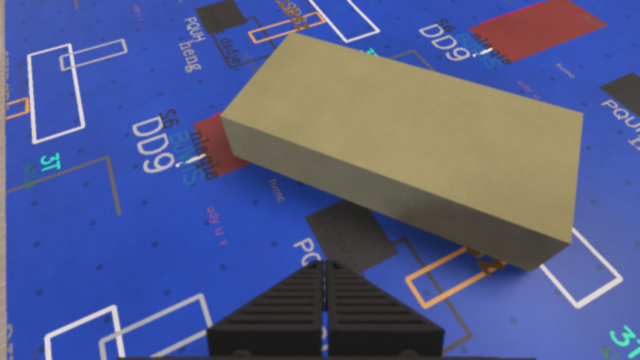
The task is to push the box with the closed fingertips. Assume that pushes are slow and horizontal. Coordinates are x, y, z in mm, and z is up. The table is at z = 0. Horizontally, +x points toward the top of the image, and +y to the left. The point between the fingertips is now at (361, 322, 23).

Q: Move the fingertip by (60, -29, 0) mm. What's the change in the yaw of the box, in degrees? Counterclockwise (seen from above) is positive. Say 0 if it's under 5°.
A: 0

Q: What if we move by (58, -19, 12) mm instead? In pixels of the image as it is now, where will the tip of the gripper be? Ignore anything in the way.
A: (369, 120)

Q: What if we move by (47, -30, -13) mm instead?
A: (389, 176)

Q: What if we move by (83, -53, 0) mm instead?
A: (433, 96)

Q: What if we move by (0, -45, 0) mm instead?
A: (453, 265)

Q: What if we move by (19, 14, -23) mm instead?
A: (292, 241)
